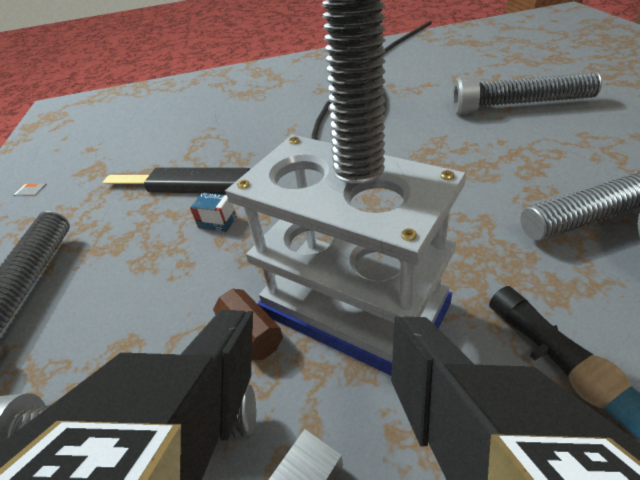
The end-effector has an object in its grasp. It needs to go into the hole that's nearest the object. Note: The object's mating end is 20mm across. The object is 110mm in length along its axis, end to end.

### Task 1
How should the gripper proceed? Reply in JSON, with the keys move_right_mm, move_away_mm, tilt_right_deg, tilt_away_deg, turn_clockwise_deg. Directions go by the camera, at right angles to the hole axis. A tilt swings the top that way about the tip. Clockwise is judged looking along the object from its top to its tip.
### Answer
{"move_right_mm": 6.5, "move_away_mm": -7.3, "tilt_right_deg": -1, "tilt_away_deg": -7, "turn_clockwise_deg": 0}

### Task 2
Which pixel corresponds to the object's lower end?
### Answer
(358, 172)

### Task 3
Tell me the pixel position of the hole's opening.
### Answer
(376, 191)

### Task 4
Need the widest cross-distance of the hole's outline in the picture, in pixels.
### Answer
56

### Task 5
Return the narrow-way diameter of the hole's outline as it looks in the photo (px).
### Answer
34

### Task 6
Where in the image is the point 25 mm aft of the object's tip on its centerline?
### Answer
(356, 108)

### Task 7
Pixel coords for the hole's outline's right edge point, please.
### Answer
(405, 190)

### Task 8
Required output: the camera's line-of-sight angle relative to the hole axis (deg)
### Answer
53

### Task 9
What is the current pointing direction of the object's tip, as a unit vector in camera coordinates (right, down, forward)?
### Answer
[0.08, 0.82, 0.57]

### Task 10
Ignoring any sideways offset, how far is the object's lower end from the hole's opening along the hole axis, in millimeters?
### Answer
4 mm

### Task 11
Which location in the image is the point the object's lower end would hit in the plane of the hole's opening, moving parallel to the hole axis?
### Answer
(359, 181)

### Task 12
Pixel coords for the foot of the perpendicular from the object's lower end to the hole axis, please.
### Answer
(376, 182)
